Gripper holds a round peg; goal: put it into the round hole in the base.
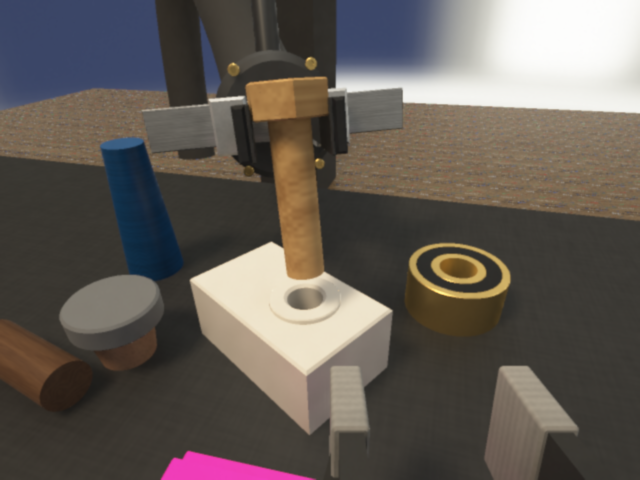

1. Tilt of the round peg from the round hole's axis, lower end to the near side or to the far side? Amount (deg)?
Near side, 11 degrees
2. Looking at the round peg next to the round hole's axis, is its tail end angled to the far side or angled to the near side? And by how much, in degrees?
Far side, 11 degrees
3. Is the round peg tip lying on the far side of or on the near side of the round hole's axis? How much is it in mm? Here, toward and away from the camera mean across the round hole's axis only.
Near side, 3.8 mm
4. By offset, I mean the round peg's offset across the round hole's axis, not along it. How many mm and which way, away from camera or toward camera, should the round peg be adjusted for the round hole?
3.8 mm away from the camera.
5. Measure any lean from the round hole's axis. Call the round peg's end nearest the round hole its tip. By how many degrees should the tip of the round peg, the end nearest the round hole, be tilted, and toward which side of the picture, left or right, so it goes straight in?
3° to the left
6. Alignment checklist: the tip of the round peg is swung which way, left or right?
right
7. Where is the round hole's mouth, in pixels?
(304, 296)
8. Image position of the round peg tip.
(305, 271)
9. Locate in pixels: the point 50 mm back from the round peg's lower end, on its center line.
(288, 117)
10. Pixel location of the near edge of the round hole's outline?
(305, 307)
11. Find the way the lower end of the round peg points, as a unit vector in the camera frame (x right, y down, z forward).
[0.08, 0.93, 0.36]
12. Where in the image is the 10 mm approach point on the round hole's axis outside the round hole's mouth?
(303, 273)
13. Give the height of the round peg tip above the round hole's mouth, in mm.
13.4 mm
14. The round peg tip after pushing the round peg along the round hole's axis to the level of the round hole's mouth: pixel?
(306, 302)
